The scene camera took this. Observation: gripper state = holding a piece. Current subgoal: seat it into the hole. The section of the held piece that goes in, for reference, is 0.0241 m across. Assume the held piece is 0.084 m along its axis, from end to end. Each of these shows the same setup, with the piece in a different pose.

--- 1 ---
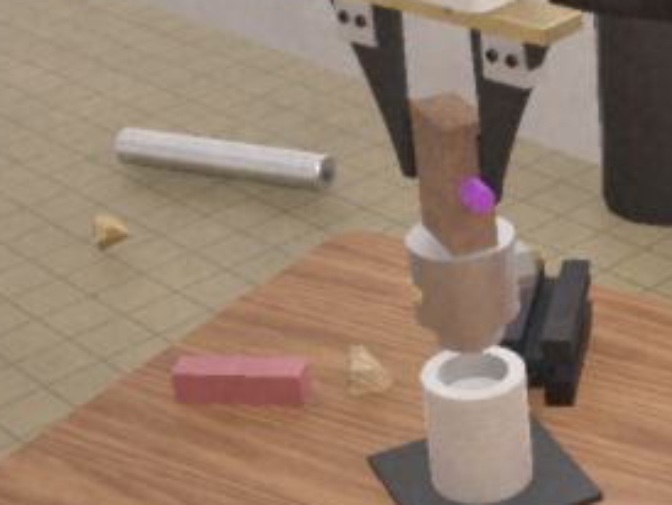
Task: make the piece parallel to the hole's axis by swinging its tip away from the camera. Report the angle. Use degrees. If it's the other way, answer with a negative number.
0

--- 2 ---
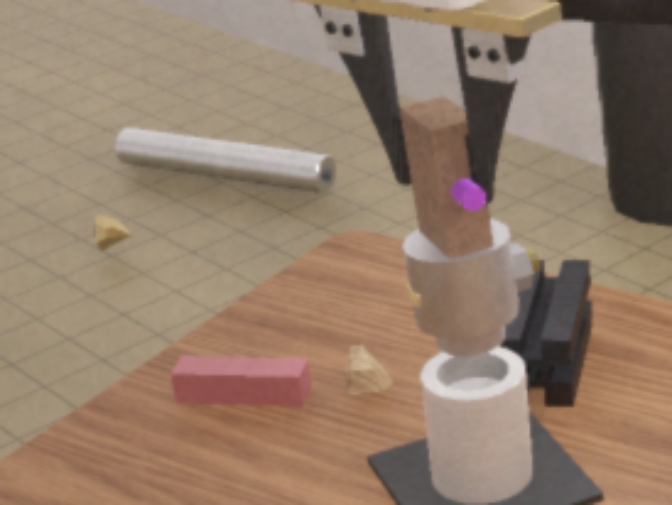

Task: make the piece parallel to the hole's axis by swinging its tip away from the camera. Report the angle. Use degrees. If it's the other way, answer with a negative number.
+3

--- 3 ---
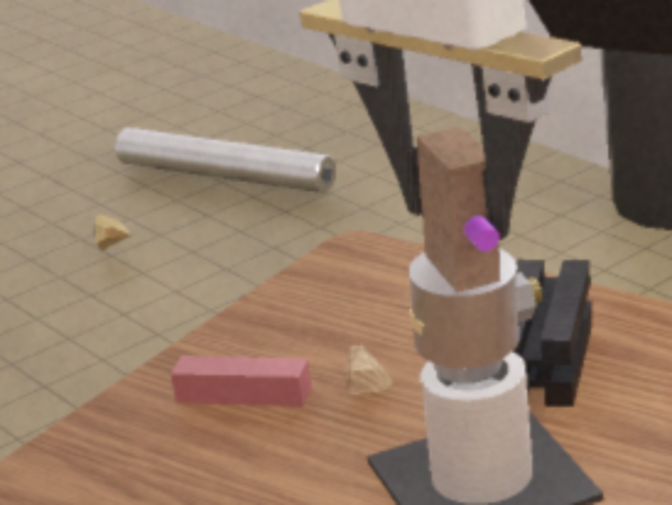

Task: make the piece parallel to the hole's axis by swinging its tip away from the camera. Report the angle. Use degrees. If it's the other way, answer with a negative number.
-2

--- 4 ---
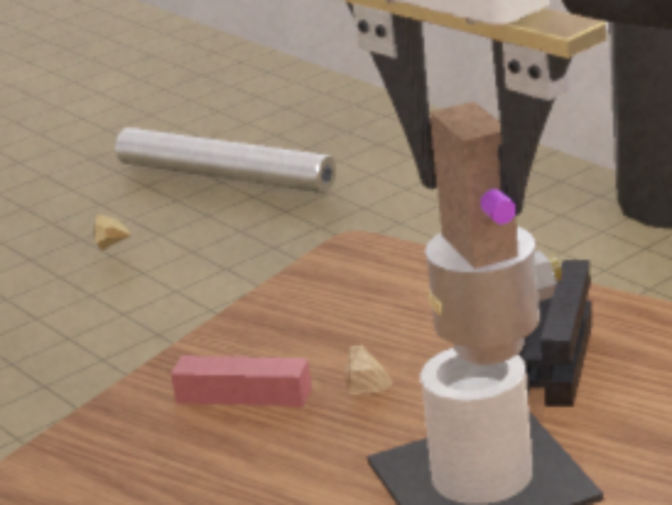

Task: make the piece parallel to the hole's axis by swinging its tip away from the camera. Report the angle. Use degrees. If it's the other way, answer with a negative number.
0
